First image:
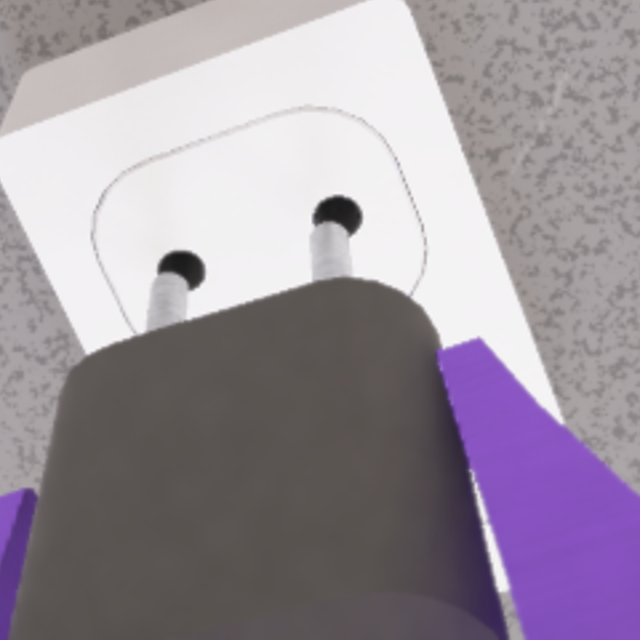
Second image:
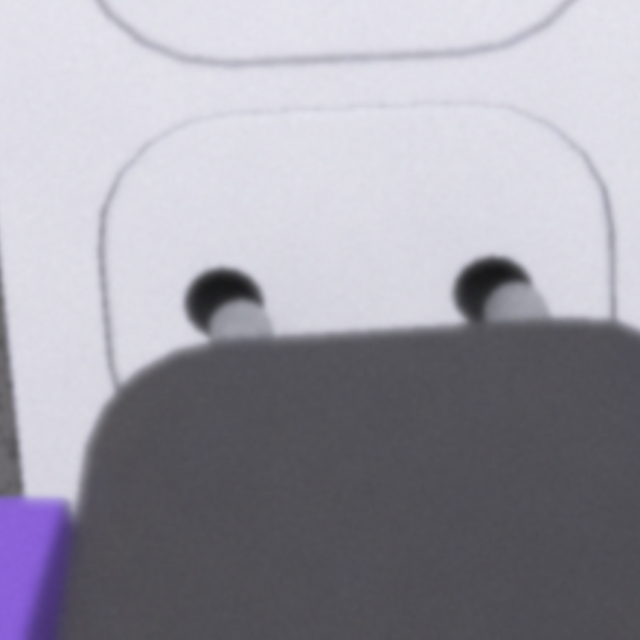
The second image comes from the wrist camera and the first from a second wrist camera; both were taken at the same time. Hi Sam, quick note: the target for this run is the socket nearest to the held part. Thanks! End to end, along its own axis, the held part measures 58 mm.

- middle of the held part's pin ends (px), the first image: [248, 262]
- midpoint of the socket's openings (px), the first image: [258, 244]
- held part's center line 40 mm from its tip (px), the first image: [247, 548]
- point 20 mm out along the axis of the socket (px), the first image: [265, 347]
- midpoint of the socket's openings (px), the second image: [358, 298]
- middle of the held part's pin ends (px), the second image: [378, 318]
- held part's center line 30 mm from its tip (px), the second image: [417, 564]
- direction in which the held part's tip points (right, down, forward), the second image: [-0.03, -0.19, 0.98]
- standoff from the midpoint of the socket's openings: 3.0 mm
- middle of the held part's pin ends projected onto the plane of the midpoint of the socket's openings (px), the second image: [377, 297]
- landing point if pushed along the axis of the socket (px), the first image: [247, 248]
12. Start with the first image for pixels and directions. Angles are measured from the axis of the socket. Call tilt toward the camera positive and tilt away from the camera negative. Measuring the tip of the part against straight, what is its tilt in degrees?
+4°
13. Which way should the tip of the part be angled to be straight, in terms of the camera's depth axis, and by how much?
Away from the camera, 4°
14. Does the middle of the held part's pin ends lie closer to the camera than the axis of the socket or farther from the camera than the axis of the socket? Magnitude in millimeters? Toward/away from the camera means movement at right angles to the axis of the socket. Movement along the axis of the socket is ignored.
farther, 0.4 mm
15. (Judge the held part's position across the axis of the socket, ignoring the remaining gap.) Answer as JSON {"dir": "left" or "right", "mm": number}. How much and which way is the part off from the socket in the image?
{"dir": "left", "mm": 1.3}
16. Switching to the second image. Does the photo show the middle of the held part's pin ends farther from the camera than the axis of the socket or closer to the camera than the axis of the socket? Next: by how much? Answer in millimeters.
0.0 mm
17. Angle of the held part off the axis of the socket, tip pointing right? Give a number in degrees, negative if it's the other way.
-3
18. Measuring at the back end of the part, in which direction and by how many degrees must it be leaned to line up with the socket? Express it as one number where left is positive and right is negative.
+3°
